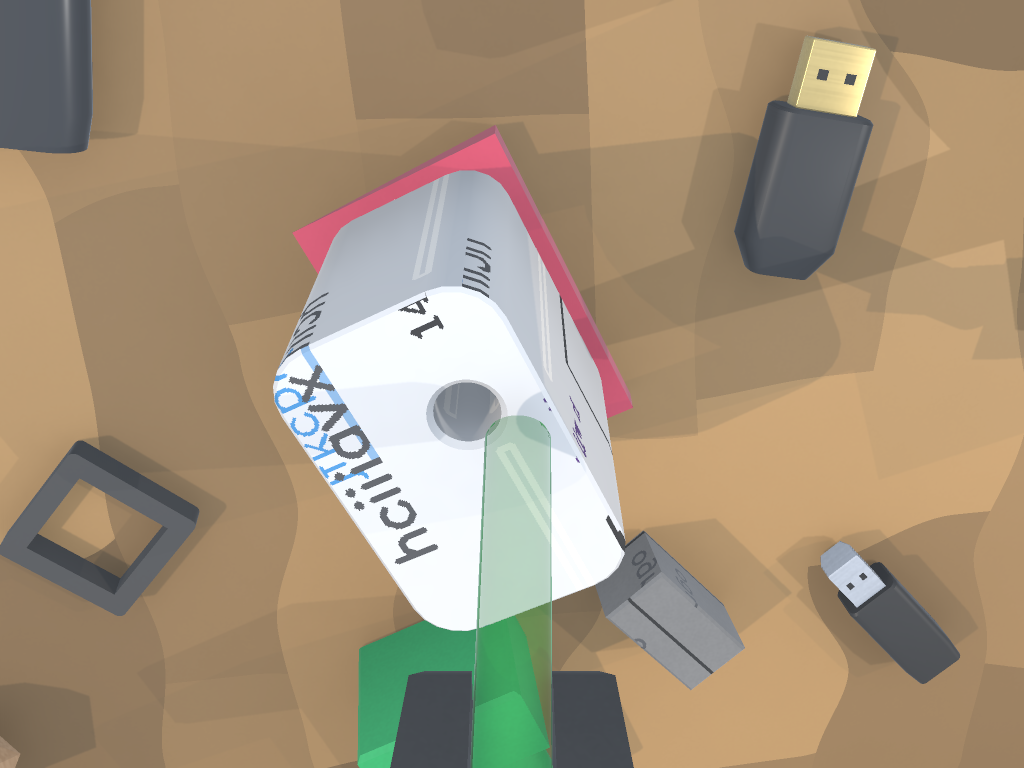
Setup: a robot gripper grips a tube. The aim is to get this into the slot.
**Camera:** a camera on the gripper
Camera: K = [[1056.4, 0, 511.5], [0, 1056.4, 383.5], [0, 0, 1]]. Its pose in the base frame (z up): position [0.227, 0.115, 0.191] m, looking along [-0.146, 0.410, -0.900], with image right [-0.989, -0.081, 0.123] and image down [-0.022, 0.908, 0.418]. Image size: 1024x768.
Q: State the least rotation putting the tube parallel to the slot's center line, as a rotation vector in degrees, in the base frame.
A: [22, 1, -3]
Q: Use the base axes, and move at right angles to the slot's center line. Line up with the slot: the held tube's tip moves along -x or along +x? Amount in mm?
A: +x, 7.2 mm
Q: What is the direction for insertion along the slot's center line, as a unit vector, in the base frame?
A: [-0.12, -0.07, -0.99]
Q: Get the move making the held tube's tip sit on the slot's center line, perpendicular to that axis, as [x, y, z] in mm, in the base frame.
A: [7.2, 0.8, -0.9]
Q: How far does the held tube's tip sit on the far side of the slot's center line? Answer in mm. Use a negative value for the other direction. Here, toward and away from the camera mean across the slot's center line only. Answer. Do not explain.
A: -0.5
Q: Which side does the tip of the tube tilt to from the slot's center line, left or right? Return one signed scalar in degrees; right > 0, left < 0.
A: 0
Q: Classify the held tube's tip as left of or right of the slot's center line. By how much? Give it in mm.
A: Right, 7.3 mm
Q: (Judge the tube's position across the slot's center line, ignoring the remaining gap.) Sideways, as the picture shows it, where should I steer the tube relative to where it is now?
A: Further left
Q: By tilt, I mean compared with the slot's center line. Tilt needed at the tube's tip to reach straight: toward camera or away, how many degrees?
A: Away, 22°
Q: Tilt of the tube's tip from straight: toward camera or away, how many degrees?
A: Toward, 22°
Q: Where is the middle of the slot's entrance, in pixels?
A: (467, 415)
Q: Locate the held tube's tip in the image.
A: (518, 433)
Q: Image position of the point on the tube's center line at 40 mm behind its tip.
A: (512, 713)
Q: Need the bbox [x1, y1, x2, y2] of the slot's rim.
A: [432, 385, 501, 444]
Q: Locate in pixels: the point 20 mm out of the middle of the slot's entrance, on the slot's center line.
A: (460, 495)
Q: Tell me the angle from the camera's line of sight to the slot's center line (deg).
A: 30 degrees
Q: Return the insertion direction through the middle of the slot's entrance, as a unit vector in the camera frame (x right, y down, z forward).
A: [0.00, -0.48, 0.88]
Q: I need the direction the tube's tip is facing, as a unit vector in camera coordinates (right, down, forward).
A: [0.02, -0.77, 0.64]
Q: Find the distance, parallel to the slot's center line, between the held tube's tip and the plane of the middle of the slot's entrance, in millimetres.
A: 5.3 mm
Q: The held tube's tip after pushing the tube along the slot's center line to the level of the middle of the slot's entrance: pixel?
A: (518, 414)
